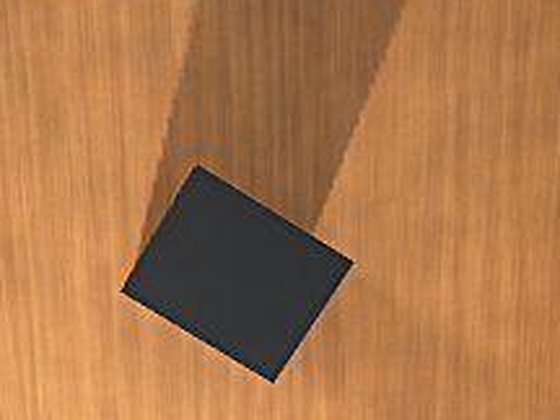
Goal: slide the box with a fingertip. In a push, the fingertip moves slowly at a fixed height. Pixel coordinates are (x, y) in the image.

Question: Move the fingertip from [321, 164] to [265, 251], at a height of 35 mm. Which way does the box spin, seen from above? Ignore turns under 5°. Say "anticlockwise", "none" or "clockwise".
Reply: clockwise
